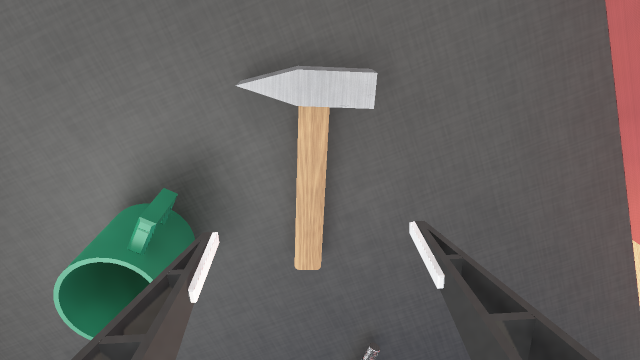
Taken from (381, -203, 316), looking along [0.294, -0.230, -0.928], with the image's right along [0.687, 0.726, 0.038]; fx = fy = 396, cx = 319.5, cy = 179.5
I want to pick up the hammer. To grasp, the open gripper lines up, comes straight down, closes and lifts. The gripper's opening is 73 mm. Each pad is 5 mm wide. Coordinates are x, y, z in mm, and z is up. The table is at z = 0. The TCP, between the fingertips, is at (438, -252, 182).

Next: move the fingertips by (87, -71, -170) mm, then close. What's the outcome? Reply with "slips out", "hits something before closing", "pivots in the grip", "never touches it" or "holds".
pivots in the grip

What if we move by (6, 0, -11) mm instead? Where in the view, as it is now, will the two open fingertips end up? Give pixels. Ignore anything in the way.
(235, 233) and (412, 224)

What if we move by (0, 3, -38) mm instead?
(238, 193) and (393, 185)
